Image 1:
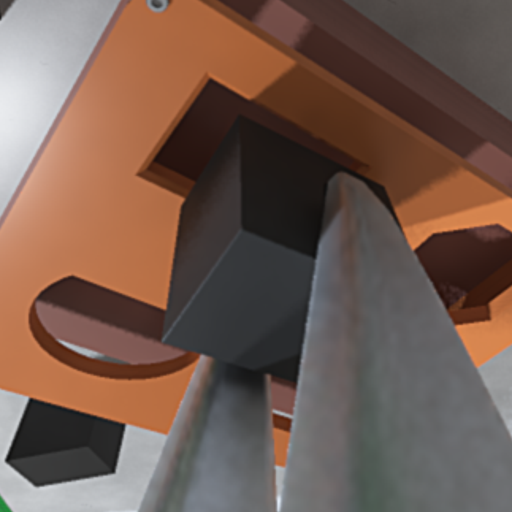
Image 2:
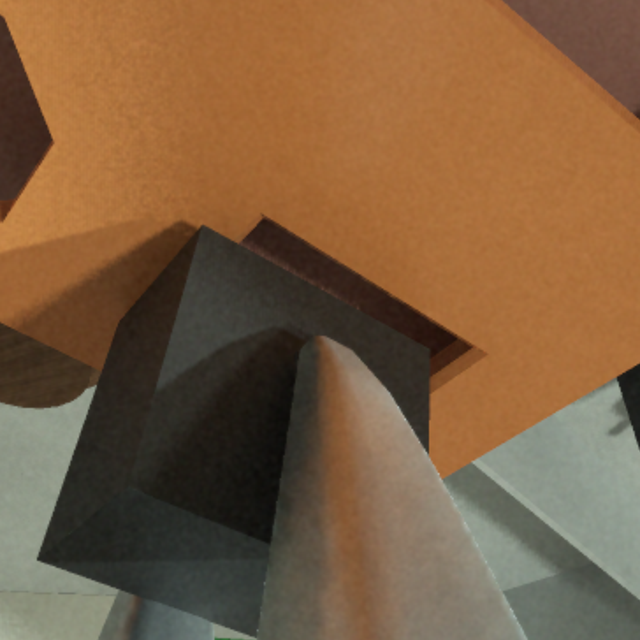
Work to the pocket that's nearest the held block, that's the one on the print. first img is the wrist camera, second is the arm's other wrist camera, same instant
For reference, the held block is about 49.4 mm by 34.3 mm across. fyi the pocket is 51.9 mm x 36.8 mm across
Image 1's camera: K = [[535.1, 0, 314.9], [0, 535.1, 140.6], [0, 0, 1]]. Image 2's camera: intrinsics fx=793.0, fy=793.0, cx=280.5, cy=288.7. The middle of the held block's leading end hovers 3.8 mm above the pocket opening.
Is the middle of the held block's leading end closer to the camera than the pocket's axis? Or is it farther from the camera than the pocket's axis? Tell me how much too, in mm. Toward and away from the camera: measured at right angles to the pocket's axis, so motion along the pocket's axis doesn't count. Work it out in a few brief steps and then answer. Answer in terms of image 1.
Image 1: leading end at (284,195), pocket at (255,171)
Image 2: leading end at (271,334), pocket at (314,345)
Let g be the gap along the axis, d the offset away from image 1's camera, and s the offset to the right in image 1
s ≈ 8.7 mm
In image 1 it looks 6.8 mm out along the axis: 0.62 g + 0.79 d - 0.03 s = 6.8
In image 2 it looks -1.6 mm out along the axis: 0.74 g - 0.67 d - 0.04 s = -1.6
Solving: g = 3.7 mm, d = 6.0 mm
So: farther, 6.0 mm

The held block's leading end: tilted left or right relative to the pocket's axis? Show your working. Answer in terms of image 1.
Leading end at (284,195)
30 mm back along its center line: (294,266)
If it were straight, that would be at (286,274)
The difference has a component of 7.8 px right
At about 4.04 px/mm, that's 7.8 / 4.04 = 1.9 mm
Its rear end leans asin(1.9 / 30) = 4° that way, so its leading end points left
So: left

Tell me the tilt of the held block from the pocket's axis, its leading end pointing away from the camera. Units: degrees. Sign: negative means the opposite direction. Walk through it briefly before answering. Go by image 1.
If it were straight, the held block would be seen about 41° from end-on
It's seen about 36° from end-on
Its rear end leans 41 - 36 = 5° closer to the camera, so its leading end points farther from the camera
So: 5

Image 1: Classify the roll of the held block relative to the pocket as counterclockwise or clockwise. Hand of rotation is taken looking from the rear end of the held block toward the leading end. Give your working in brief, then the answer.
Across its leading end, its midline runs from (208,161) to (351,226)
Matched to the pocket, that would run from (210,158) to (349,228)
So it's rolled about 3° counterclockwise
So: counterclockwise
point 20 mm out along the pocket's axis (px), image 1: (252,218)
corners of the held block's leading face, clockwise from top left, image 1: (239,113), (384,185), (321,263), (180,205)
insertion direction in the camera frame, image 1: [-0.06, -0.57, 0.82]
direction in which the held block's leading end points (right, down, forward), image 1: [-0.13, -0.50, 0.86]
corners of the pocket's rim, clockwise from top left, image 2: (262,225), (474,354), (353,438), (156,335)
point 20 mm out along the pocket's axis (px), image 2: (310,426)
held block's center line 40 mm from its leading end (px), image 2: (236,531)
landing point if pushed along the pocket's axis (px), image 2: (272,320)
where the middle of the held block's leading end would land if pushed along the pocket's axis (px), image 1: (284,187)

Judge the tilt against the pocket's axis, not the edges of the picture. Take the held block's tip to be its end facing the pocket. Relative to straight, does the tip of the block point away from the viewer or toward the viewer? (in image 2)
toward

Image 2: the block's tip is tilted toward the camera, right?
yes
